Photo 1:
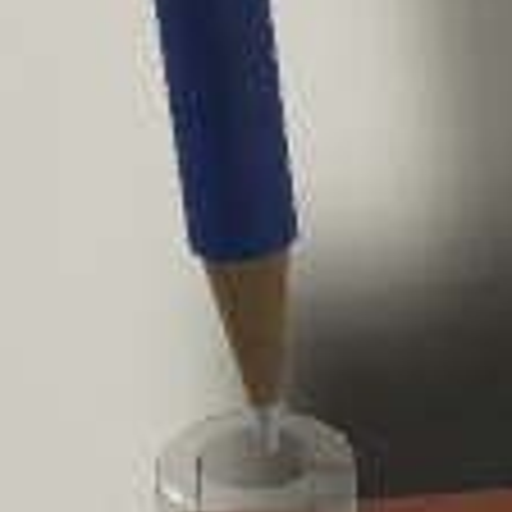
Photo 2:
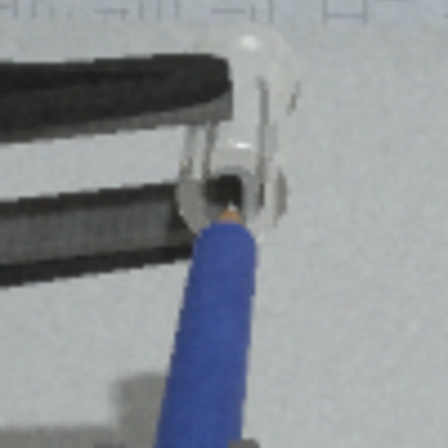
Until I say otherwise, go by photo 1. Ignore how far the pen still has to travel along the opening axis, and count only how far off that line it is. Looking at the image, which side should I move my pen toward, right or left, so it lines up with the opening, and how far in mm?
Left, 1 mm
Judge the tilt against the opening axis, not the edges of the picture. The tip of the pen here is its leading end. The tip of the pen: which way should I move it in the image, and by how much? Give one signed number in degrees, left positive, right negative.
5°
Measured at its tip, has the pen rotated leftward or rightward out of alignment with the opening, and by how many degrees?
Rightward, 5°
